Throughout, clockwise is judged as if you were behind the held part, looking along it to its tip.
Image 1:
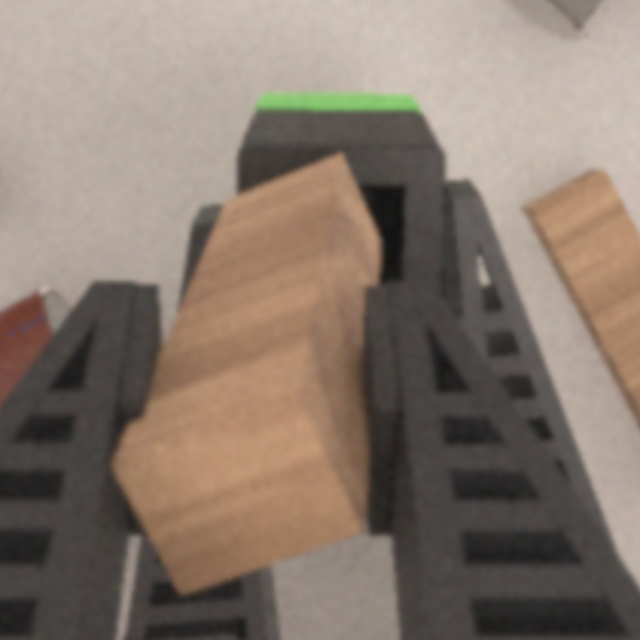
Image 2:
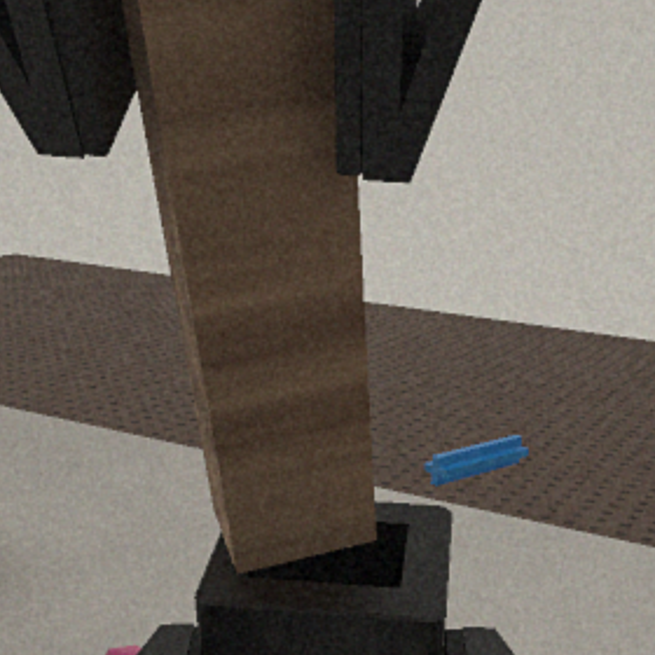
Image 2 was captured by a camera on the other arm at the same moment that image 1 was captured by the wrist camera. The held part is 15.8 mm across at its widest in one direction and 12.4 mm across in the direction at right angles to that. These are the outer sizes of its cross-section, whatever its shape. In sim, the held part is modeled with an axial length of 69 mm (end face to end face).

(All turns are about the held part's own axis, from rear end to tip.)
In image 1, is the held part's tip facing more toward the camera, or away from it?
away
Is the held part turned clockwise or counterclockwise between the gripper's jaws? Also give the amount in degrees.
counterclockwise, 24°
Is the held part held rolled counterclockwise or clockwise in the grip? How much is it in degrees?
counterclockwise, 24°
